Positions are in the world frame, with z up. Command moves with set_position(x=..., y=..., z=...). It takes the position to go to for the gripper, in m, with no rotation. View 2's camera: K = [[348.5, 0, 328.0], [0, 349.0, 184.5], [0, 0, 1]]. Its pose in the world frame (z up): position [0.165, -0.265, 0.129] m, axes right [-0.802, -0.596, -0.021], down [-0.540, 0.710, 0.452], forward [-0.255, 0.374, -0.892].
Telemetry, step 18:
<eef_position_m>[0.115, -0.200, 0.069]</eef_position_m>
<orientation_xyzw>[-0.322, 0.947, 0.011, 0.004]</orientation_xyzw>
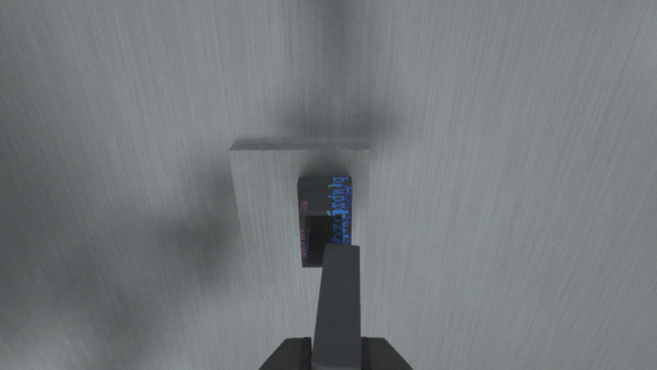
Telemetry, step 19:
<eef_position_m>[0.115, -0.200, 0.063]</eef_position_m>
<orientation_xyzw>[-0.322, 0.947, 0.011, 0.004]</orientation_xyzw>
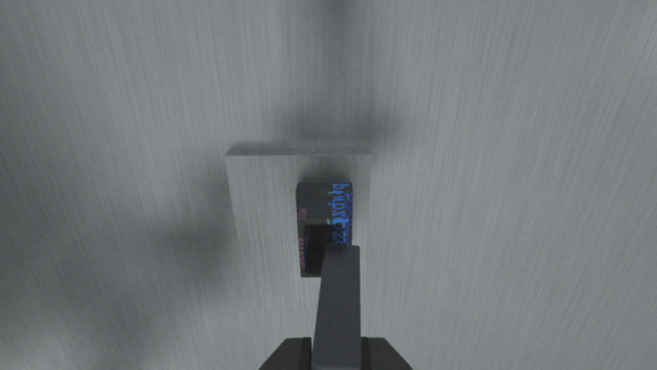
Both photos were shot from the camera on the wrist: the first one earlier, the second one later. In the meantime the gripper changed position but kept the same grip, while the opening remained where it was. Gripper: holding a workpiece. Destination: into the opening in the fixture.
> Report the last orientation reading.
[-0.322, 0.947, 0.011, 0.004]
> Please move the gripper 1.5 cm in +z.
set_position(x=0.115, y=-0.200, z=0.078)
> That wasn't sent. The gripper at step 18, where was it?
[0.115, -0.200, 0.069]
